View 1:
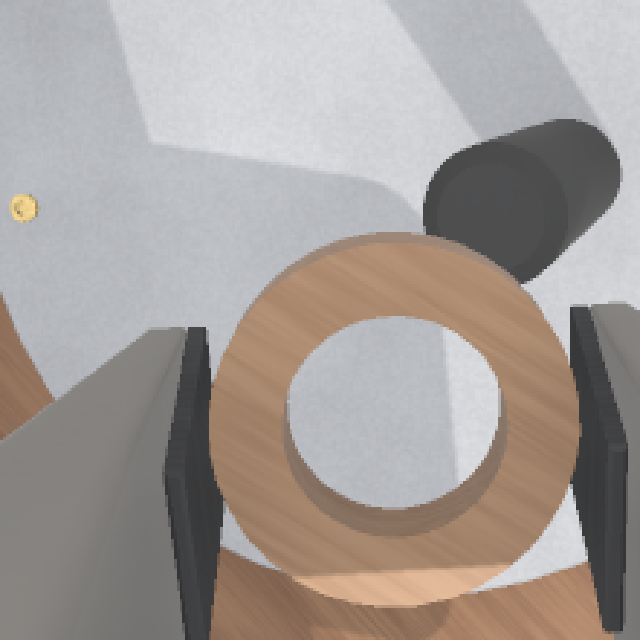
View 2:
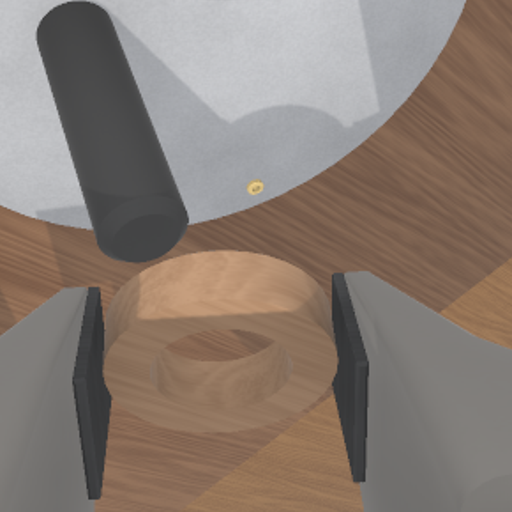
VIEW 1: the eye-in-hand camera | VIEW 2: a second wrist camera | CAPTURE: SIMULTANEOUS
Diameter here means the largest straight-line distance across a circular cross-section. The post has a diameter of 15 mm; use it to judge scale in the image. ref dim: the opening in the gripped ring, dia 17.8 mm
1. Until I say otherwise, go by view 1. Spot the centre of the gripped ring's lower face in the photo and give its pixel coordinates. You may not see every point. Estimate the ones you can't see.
(394, 404)
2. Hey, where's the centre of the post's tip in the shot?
(490, 217)
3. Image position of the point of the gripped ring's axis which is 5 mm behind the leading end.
(394, 419)
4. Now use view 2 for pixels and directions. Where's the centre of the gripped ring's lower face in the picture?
(218, 322)
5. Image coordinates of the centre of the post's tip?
(146, 239)
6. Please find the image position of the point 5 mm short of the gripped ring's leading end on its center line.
(220, 354)
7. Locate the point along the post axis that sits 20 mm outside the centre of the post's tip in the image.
(181, 339)
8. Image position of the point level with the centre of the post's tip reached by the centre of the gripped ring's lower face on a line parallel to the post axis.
(163, 177)
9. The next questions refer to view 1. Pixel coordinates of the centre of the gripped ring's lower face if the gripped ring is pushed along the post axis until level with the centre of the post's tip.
(460, 342)
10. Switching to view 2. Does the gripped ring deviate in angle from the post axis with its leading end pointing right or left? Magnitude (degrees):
Right, 15°
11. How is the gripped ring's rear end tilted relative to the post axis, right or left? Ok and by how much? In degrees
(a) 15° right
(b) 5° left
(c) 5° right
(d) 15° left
d
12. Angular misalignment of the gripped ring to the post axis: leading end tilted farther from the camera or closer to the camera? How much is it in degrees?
Farther, 3°
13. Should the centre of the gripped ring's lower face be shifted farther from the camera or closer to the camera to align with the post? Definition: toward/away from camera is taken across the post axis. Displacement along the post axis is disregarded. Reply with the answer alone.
Farther
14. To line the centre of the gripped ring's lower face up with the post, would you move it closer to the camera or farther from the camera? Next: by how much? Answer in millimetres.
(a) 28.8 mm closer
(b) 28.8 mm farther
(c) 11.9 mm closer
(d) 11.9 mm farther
d
